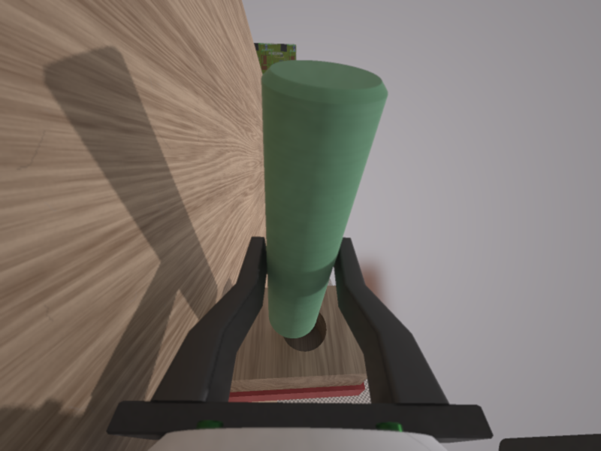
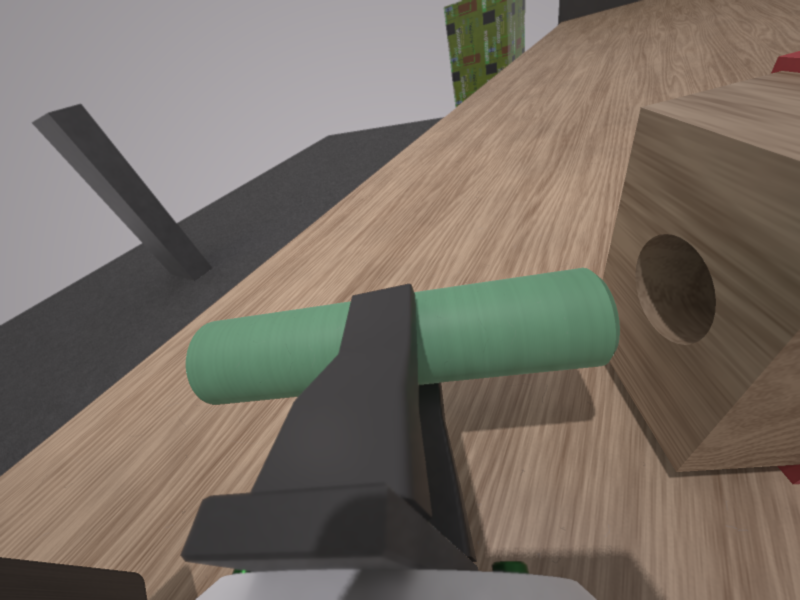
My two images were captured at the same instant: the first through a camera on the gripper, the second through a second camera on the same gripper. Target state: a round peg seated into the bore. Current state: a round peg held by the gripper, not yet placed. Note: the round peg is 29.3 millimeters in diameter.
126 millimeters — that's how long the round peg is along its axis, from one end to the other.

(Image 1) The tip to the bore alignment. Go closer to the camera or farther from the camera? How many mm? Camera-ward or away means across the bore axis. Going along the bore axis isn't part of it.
1 mm closer
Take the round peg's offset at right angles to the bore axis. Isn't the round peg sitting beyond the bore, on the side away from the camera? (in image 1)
Yes
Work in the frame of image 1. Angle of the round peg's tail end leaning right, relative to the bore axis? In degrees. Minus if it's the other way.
+3
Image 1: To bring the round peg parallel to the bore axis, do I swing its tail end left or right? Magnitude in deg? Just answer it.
3 degrees left
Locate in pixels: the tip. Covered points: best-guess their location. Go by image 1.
(292, 314)
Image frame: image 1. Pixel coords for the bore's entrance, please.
(304, 327)
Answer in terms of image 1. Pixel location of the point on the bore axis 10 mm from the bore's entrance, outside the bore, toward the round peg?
(304, 320)
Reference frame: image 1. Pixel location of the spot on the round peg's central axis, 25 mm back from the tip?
(295, 294)
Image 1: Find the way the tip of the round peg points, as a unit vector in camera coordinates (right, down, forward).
[-0.08, 0.70, 0.70]
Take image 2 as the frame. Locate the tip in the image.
(595, 315)
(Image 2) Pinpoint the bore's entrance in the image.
(668, 289)
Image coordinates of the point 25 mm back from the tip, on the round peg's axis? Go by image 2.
(508, 326)
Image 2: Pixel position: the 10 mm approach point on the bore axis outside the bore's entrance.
(627, 295)
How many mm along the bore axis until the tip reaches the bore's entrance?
16 mm
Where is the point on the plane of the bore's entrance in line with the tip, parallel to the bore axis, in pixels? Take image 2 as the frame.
(657, 306)
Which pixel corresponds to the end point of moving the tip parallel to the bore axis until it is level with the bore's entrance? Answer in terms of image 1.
(292, 325)
